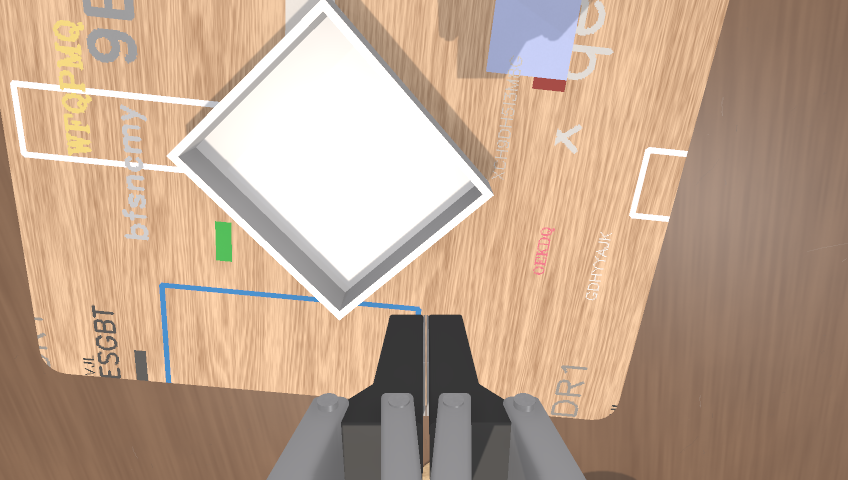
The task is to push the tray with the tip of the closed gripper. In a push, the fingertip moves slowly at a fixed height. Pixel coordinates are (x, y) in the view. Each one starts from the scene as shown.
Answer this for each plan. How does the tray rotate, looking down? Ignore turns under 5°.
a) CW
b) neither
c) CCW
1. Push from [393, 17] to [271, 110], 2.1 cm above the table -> c
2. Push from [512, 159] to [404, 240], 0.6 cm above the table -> a
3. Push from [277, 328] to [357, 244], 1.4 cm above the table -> c
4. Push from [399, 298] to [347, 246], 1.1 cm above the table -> a
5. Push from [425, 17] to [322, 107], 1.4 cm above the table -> c
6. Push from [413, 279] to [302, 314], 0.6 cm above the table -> a
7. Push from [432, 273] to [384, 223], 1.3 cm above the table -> b
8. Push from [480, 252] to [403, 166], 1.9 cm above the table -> c
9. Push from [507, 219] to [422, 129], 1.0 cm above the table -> c
